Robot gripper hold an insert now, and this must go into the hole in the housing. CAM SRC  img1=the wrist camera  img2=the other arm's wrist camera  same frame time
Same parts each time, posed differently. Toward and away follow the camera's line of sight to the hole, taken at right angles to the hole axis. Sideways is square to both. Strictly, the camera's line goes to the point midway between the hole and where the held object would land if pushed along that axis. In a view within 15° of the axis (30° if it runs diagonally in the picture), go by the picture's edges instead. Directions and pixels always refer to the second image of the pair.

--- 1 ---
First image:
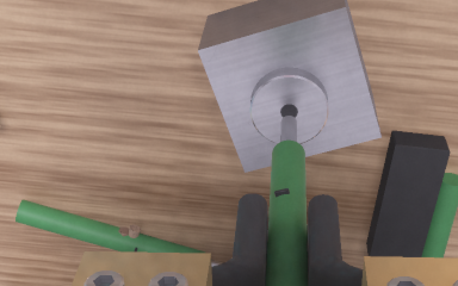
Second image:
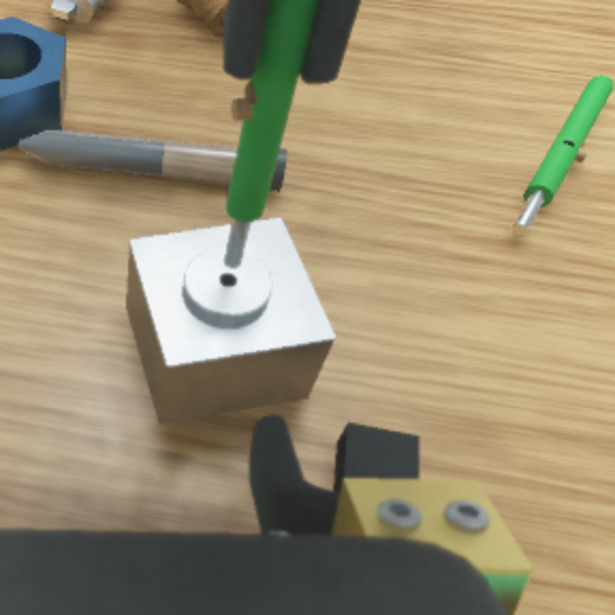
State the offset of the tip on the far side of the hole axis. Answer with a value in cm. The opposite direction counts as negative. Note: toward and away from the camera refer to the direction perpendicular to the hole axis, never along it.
0.00

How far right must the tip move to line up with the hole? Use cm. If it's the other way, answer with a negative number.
0.00

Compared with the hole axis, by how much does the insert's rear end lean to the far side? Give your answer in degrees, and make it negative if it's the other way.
0
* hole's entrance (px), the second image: (228, 279)

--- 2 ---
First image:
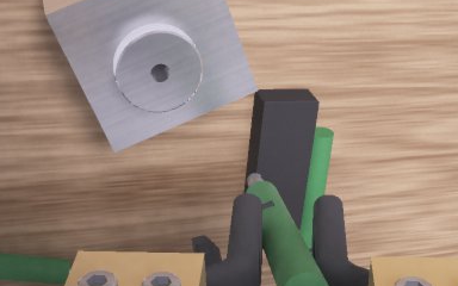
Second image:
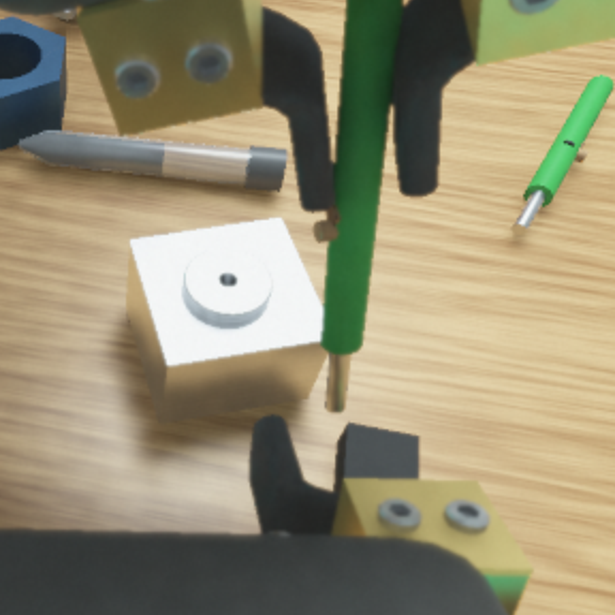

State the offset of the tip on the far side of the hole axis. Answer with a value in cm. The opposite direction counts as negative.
-2.18

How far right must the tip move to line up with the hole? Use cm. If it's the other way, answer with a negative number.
-2.62

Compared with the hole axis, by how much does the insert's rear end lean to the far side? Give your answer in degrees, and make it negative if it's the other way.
14
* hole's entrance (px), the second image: (228, 279)

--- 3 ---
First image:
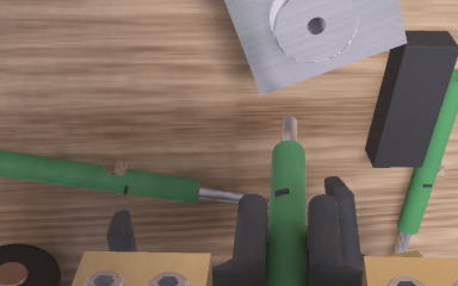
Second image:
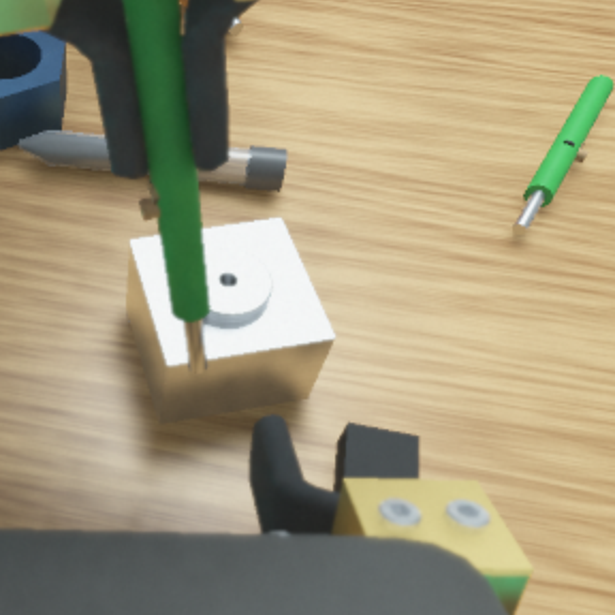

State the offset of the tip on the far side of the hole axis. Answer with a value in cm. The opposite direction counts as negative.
-2.32

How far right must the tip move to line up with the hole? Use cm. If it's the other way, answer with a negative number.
0.20

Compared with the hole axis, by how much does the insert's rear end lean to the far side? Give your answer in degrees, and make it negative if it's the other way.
7
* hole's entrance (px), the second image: (228, 279)

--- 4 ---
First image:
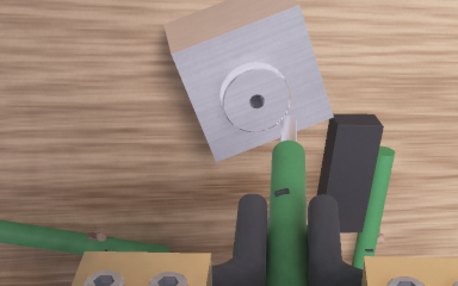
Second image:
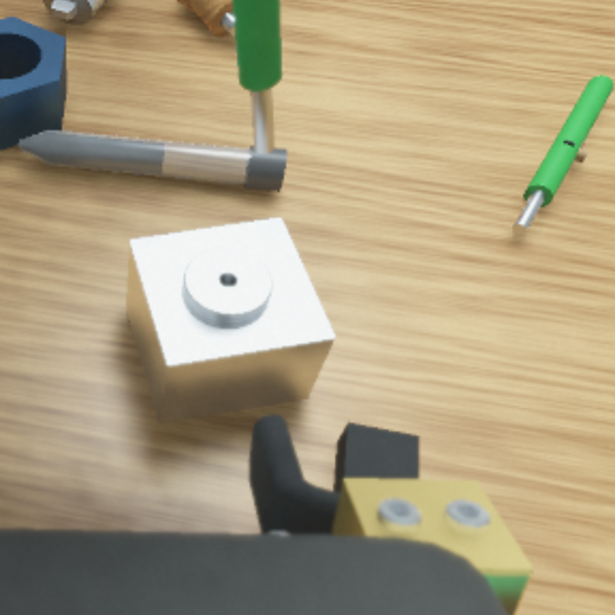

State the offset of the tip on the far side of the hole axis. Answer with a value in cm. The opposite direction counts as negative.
0.73

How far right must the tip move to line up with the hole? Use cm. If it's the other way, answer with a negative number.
-0.09
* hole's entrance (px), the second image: (228, 279)

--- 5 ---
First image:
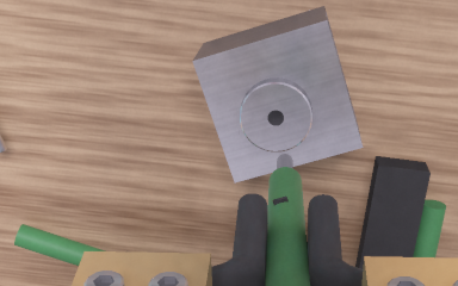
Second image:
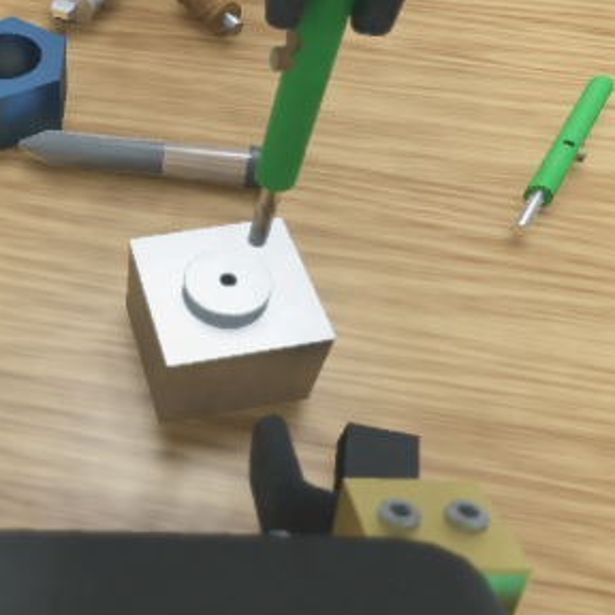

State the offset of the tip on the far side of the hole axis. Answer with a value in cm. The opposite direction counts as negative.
-0.45

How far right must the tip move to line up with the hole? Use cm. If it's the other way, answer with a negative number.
-0.34

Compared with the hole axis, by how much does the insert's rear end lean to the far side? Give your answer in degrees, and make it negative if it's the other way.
2
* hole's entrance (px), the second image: (228, 279)

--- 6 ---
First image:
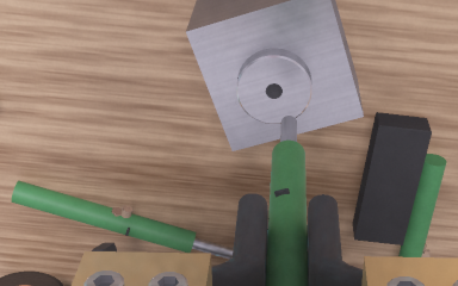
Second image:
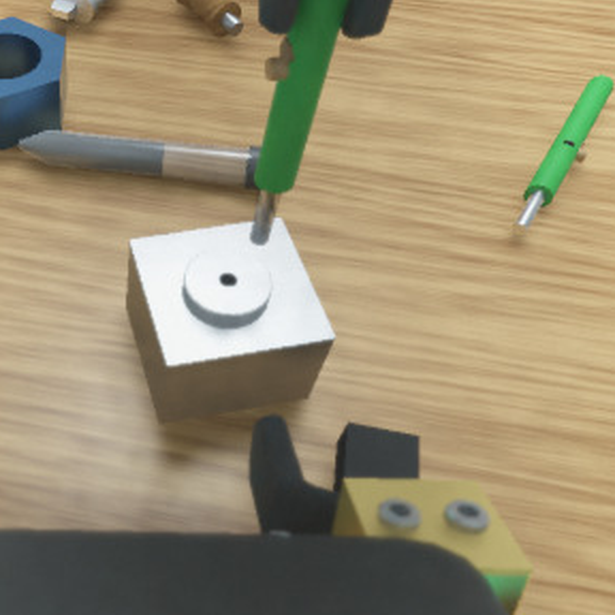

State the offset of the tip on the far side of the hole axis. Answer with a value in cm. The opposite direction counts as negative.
-0.06

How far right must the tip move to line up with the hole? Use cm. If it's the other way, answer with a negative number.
-0.38

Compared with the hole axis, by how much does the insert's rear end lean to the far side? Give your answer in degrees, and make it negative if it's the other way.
0
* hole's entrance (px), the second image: (228, 279)
